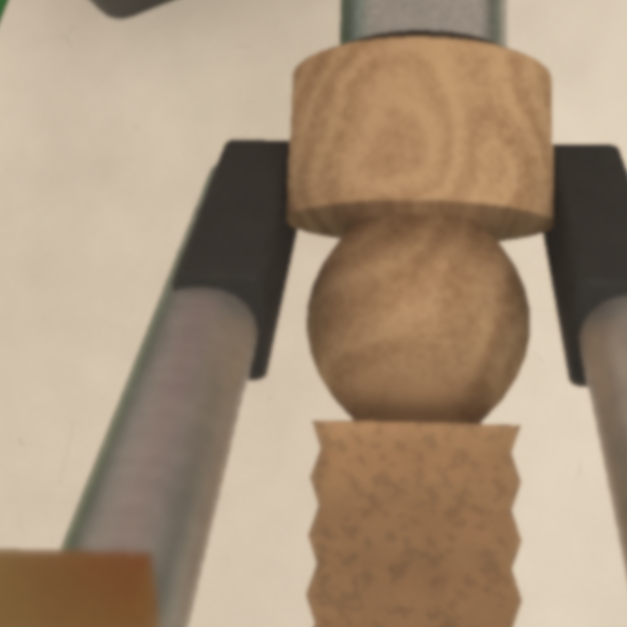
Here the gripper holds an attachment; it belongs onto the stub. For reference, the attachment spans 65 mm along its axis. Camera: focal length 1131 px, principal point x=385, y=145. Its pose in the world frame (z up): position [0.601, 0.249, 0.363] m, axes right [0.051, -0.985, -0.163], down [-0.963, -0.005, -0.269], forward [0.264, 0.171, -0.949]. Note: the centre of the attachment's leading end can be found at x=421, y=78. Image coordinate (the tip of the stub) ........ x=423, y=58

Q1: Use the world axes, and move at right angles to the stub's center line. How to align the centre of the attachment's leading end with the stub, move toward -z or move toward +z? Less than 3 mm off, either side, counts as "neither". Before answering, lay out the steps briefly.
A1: Move to the right ≈ 0.1 mm, along [0.03, -0.99, -0.14]
Move away from the viewer ≈ -0.1 mm, along [0.03, 0.14, -0.99]
z: 0.1 × -0.14 + -0.1 × -0.99 = 0.1 mm
=> neither

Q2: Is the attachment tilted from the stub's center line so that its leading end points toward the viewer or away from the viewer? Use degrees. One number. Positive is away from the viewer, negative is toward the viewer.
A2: 0

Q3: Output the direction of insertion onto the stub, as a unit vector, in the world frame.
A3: [1.00, 0.03, 0.03]

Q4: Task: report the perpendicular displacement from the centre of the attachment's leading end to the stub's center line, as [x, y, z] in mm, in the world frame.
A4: [0.0, -0.1, 0.0]
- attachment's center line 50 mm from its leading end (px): x=415, y=509
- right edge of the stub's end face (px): x=507, y=59
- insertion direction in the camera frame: [0.02, -0.97, 0.24]
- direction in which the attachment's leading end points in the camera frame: [0.02, -0.97, 0.24]
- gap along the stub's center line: 2.6 mm
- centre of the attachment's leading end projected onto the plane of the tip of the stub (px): x=422, y=58
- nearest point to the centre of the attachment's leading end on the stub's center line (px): x=422, y=78
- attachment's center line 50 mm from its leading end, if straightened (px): x=415, y=509
